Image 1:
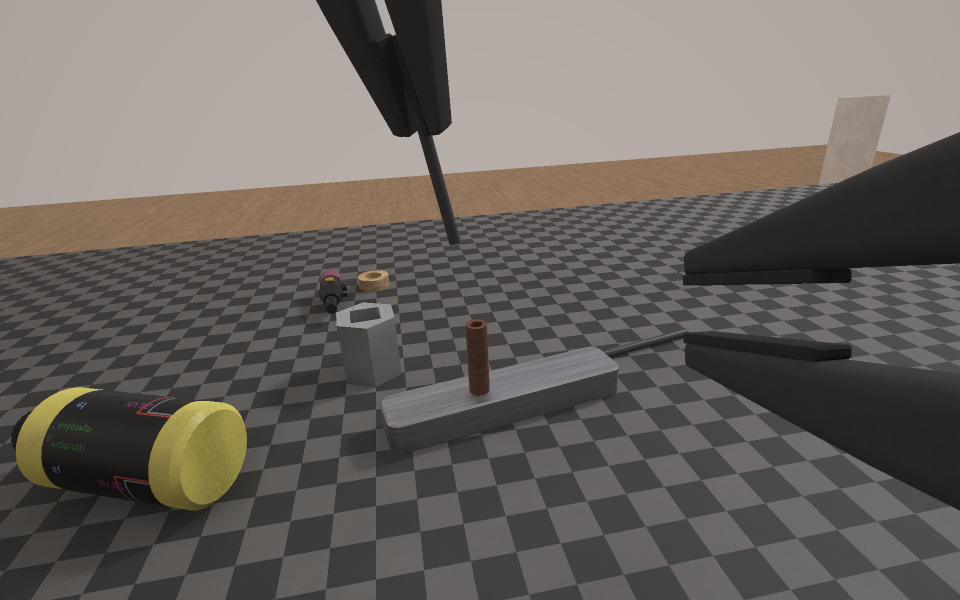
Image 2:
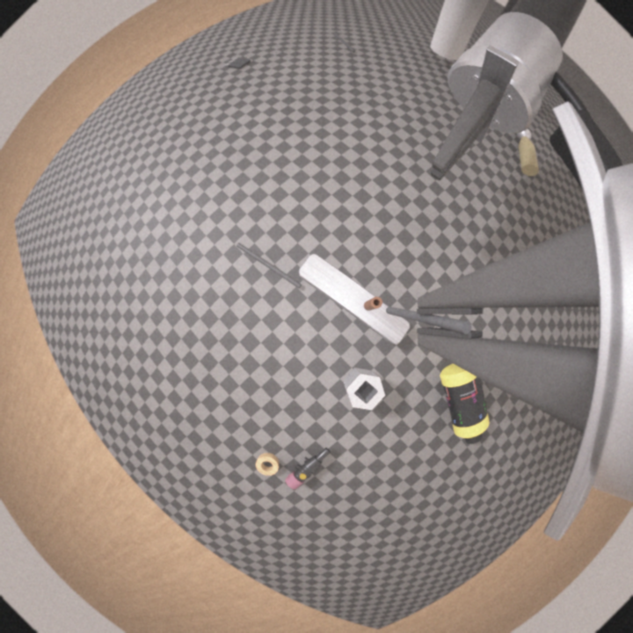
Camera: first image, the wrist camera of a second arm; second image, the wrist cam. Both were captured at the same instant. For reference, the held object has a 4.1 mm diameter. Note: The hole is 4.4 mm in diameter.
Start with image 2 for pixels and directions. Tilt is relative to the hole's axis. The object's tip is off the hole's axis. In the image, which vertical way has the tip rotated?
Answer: Up
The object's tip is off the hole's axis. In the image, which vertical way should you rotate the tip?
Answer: Down
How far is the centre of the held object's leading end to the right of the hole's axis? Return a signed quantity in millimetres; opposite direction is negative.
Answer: 0.2
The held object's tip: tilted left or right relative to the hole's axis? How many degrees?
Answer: 8° left
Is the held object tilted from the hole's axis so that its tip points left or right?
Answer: left
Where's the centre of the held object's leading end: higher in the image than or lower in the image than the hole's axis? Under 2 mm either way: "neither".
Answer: lower
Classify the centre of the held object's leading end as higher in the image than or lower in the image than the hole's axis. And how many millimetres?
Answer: 6.9 mm lower
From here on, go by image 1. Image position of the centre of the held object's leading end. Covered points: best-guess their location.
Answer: (455, 242)
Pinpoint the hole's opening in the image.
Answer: (476, 324)
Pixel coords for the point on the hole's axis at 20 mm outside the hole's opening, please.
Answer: (473, 272)
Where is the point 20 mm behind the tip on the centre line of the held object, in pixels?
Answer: (439, 186)
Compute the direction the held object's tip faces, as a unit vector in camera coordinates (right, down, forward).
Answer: [0.23, 0.87, 0.43]
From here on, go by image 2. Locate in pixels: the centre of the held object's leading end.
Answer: (389, 310)
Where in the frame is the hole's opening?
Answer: (376, 302)
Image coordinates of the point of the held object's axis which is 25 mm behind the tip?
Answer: (410, 315)
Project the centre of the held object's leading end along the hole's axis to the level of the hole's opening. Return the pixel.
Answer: (377, 313)
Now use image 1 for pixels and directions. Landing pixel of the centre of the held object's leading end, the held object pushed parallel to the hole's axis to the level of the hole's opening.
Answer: (460, 320)
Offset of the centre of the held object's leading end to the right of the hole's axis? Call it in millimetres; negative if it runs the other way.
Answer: -5.7
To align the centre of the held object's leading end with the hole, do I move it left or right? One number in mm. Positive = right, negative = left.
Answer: 5.7
